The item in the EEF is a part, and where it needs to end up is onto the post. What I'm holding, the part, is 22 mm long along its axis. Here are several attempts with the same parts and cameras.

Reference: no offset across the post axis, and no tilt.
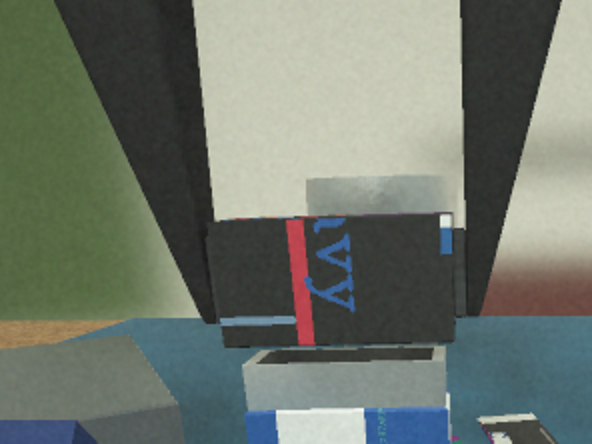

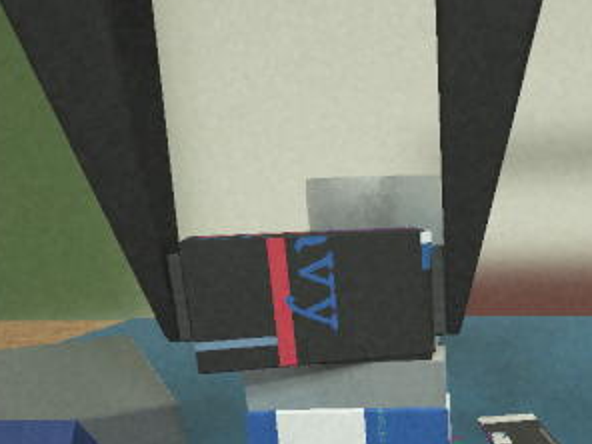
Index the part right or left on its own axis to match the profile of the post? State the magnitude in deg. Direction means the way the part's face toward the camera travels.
16 deg left
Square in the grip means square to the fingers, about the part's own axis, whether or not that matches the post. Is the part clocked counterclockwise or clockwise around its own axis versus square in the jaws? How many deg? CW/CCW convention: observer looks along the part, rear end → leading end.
16 deg counterclockwise
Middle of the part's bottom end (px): (318, 353)

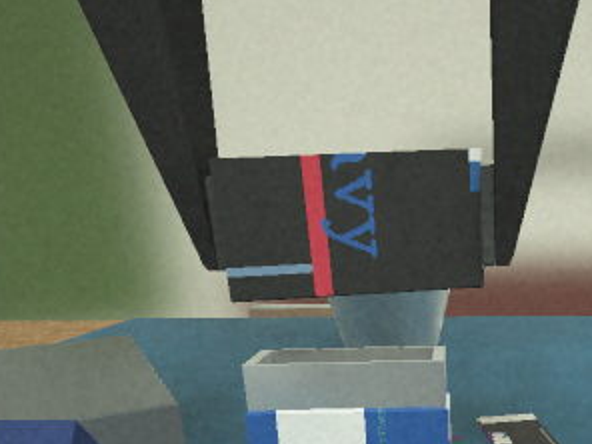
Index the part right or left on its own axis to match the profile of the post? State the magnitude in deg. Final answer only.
8 deg left
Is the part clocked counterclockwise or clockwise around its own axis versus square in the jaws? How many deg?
15 deg counterclockwise
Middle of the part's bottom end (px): (360, 286)

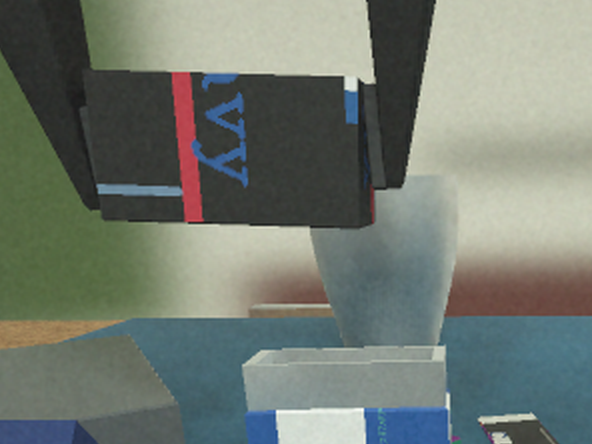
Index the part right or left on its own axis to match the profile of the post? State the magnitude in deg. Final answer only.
1 deg right
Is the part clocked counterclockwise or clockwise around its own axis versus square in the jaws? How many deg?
0 deg
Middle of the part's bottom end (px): (247, 222)

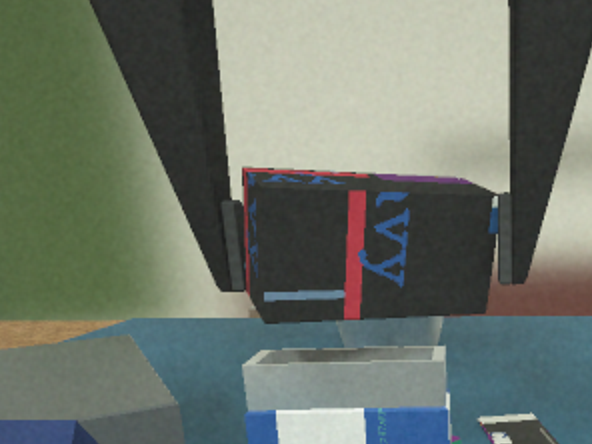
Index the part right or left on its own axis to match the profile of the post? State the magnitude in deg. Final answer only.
26 deg left
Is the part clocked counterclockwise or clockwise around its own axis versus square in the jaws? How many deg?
25 deg counterclockwise
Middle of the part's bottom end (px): (367, 303)

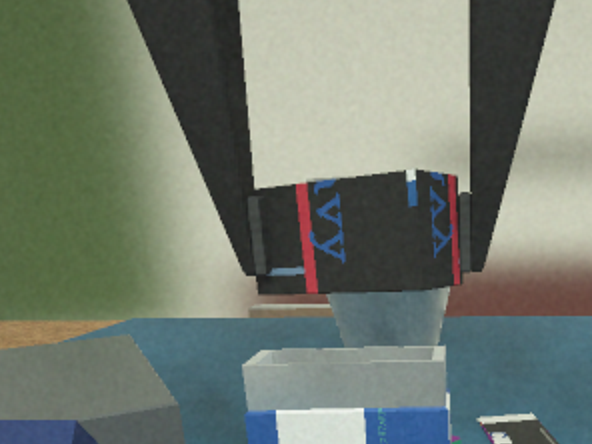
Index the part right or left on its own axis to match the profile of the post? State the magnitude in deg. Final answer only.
26 deg right
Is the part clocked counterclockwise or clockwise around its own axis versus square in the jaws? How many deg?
27 deg clockwise
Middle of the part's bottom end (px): (359, 290)

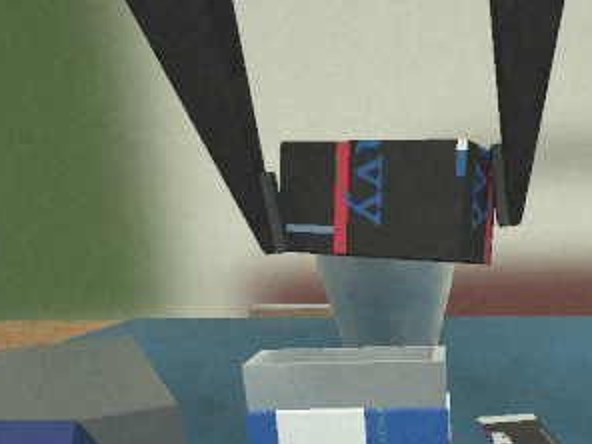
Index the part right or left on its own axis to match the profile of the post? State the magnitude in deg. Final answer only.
23 deg right
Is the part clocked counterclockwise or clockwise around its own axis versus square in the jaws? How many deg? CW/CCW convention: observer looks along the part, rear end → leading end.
22 deg clockwise
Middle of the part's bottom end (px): (384, 258)

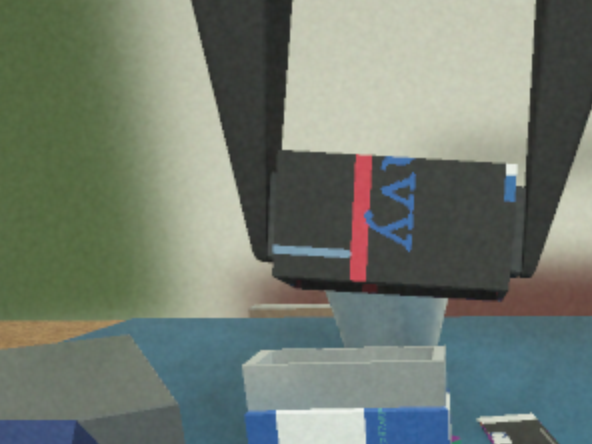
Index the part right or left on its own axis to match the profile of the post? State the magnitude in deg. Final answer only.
0 deg
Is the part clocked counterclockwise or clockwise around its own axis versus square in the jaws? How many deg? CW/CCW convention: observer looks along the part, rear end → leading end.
0 deg
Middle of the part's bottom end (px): (394, 290)
